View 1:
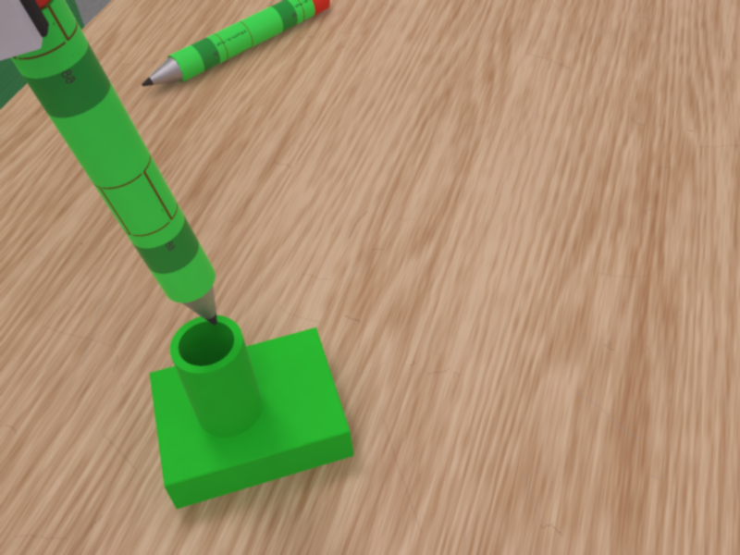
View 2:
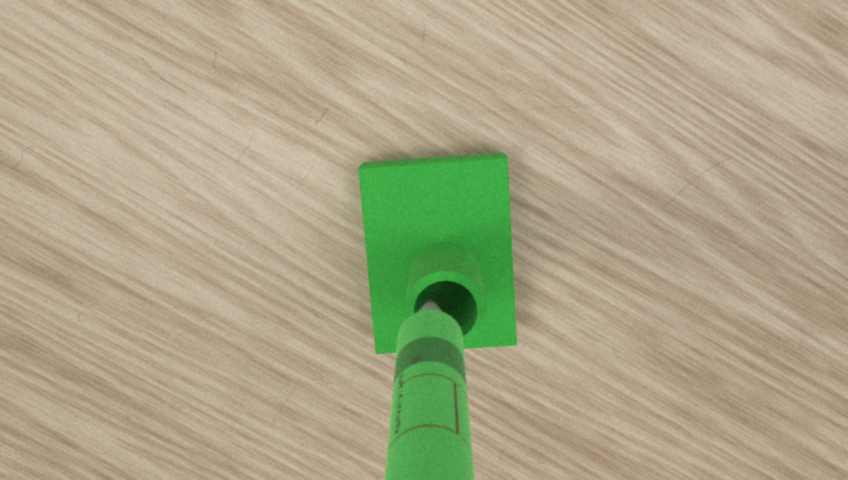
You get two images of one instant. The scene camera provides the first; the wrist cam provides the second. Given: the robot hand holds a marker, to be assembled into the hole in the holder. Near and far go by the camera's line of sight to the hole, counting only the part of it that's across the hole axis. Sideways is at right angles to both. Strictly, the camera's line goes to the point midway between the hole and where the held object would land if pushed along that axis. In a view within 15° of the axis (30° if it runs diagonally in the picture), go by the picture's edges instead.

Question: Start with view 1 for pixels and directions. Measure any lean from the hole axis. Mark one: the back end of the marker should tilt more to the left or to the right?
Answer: right
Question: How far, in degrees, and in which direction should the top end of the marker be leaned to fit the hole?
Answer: 8° to the right
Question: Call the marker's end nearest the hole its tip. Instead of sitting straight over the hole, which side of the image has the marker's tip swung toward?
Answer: Right
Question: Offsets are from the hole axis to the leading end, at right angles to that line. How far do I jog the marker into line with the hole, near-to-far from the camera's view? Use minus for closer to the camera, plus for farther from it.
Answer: -4.0 mm
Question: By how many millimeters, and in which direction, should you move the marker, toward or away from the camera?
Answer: 4.0 mm toward the camera
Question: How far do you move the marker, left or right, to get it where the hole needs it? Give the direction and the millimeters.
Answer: 5.3 mm left
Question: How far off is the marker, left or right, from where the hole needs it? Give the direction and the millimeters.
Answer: 5.3 mm right
